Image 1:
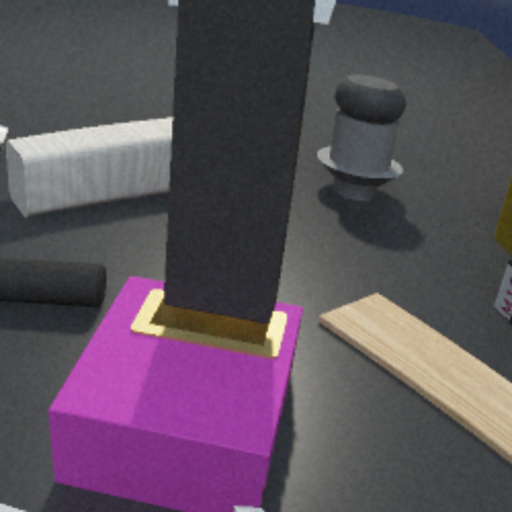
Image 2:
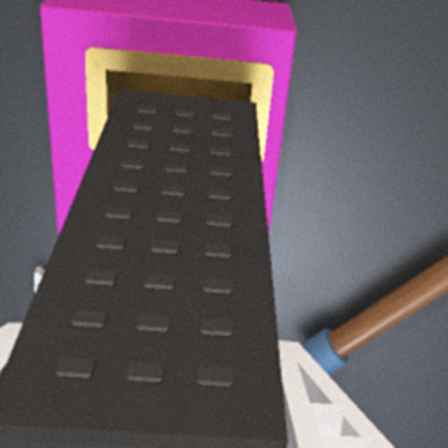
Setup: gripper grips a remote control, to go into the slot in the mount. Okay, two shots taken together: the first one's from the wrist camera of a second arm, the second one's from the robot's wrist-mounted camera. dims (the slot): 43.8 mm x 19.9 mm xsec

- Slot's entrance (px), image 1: (211, 320)
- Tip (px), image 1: (220, 305)
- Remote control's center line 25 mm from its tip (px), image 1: (226, 246)
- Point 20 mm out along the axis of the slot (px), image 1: (215, 275)
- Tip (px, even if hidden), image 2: (186, 121)
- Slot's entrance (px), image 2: (178, 109)
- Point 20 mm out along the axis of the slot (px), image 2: (173, 134)
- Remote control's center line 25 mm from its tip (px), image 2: (182, 154)
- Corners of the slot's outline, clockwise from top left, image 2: (105, 69), (252, 83), (246, 146), (107, 134)
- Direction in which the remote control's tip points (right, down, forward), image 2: [-0.01, -0.60, 0.80]
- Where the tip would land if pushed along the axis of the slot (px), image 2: (188, 112)
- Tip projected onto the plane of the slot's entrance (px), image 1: (218, 322)

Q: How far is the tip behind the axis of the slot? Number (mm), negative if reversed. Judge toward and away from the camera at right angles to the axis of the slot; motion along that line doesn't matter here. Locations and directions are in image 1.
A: -1

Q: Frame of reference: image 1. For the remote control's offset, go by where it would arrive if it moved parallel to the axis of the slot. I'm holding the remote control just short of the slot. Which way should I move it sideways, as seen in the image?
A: Left.

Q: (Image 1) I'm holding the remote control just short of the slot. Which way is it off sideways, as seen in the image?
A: Right.

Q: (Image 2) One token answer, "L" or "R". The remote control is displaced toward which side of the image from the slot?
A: R

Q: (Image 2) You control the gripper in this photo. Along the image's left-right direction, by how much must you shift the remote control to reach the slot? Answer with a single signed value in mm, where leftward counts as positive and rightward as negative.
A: +3 mm

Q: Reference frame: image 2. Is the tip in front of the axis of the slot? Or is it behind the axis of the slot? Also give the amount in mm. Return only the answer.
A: 0 mm

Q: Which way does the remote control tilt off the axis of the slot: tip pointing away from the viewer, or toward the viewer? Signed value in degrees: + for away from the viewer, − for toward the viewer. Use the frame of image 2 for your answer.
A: 1
